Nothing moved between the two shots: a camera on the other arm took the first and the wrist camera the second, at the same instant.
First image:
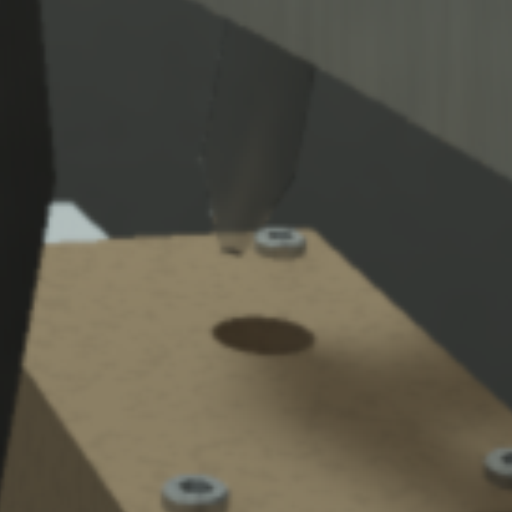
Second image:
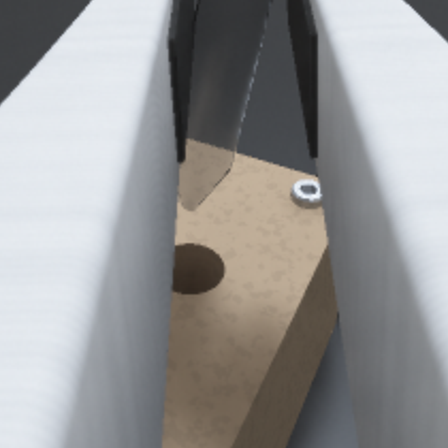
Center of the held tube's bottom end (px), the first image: (231, 251)
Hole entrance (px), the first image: (263, 335)
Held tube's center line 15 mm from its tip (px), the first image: (262, 88)
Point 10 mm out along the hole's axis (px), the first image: (271, 228)
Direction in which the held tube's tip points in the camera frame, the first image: [-0.18, 0.97, 0.16]
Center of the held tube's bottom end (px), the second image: (189, 205)
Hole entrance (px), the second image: (189, 268)
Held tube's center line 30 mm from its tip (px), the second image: (234, 3)
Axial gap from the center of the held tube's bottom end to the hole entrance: 7 mm
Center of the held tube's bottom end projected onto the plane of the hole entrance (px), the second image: (188, 244)
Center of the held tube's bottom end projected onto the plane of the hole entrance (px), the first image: (226, 321)

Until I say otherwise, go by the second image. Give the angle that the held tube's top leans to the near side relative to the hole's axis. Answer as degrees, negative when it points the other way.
0.4

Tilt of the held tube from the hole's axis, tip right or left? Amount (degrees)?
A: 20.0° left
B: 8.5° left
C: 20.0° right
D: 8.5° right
B

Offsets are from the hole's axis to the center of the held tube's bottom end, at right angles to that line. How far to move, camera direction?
4 mm toward the camera.

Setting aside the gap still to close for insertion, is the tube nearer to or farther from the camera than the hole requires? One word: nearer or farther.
farther

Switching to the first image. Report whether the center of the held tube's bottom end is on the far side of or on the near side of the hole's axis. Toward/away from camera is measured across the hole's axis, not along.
Far side
